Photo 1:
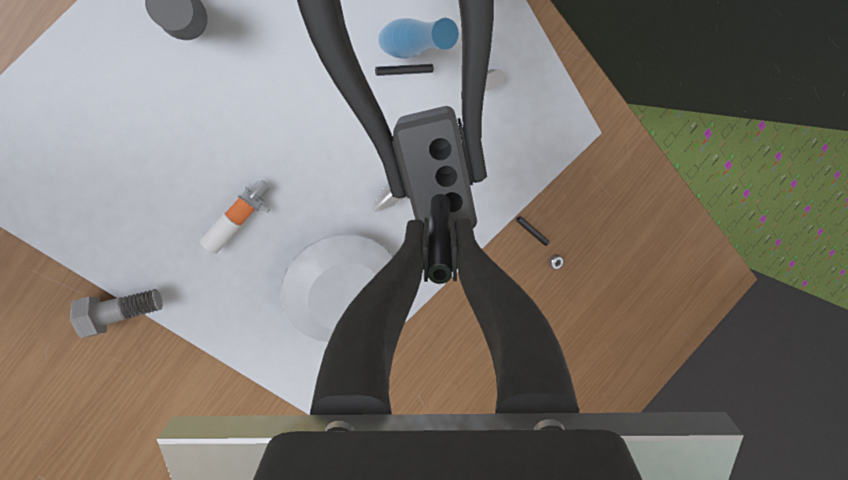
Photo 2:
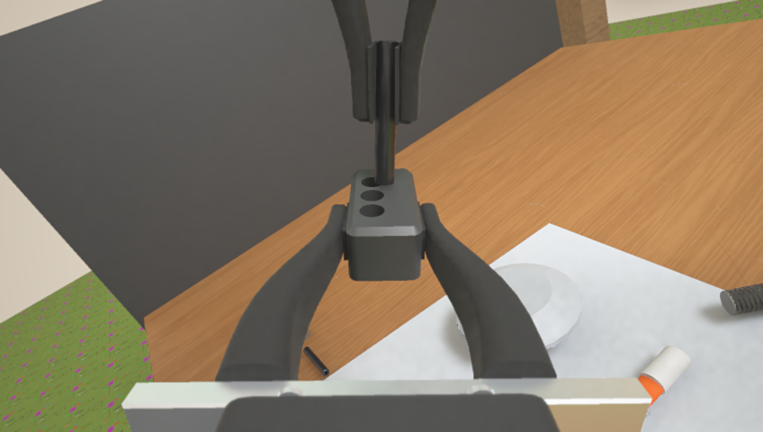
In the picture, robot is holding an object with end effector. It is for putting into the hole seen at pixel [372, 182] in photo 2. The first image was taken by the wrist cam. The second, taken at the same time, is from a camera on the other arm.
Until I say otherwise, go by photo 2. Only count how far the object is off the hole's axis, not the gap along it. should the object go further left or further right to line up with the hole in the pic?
further left
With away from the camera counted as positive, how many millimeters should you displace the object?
1.3 mm
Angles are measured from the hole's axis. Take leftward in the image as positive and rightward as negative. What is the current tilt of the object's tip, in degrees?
2°
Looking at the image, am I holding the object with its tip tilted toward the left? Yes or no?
Yes
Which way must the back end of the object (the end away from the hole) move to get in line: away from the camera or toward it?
Toward it
